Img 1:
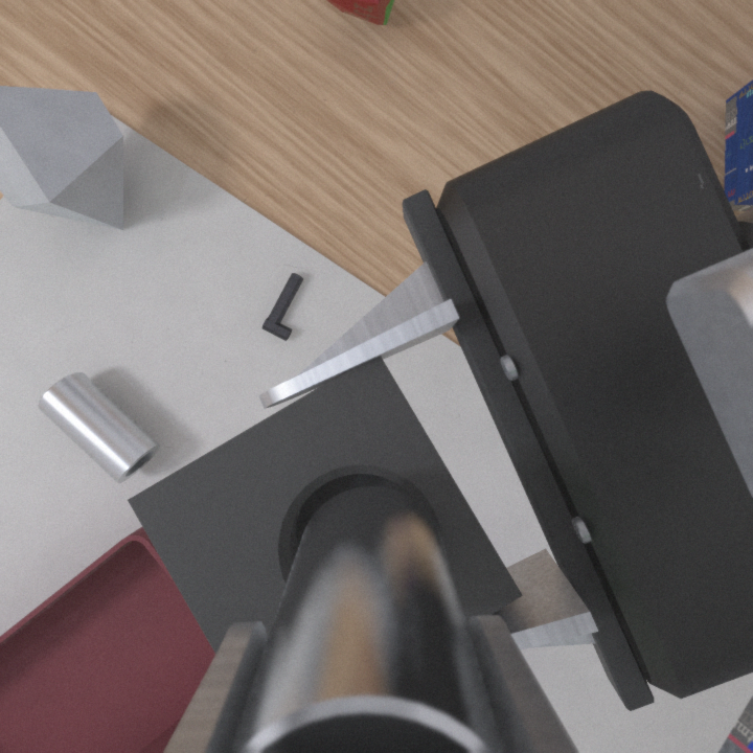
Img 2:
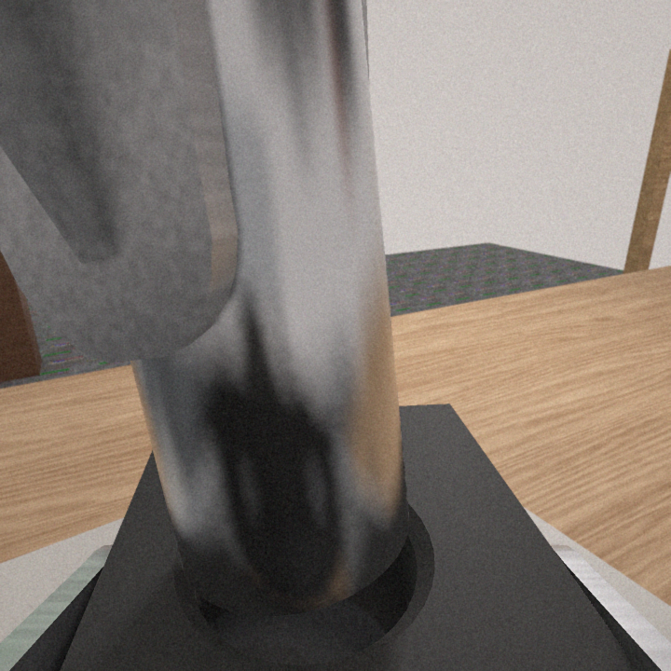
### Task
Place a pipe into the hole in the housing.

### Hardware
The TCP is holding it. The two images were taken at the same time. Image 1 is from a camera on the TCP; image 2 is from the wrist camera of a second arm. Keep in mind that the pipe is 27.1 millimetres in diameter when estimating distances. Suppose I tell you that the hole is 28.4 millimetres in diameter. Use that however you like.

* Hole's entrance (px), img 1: [360, 547]
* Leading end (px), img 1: [372, 556]
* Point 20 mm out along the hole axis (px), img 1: [360, 582]
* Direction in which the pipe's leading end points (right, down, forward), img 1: [0.00, -0.11, 0.99]
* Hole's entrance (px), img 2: [306, 543]
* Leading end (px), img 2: [296, 521]
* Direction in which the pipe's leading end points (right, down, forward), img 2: [0.12, 0.96, 0.27]
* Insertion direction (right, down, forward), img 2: [-0.01, 0.94, 0.35]
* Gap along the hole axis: 0.52 cm
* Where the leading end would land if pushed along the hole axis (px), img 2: [297, 554]
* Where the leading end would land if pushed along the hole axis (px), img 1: [371, 548]
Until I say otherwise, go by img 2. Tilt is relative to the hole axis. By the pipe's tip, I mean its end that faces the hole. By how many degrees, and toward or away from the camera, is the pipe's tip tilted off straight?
5.6 degrees, toward the camera.
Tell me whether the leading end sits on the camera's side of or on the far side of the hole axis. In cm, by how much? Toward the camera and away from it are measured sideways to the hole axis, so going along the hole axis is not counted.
0.18 cm to the camera's side
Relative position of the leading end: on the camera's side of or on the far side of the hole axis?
Camera's side
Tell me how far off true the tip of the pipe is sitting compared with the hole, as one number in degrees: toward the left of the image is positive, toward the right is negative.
-7.4°
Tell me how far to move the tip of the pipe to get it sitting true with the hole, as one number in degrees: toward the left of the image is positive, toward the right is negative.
7.4°
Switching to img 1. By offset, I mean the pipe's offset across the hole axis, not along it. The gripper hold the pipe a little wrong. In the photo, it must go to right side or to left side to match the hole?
Left side
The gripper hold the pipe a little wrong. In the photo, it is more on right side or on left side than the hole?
Right side
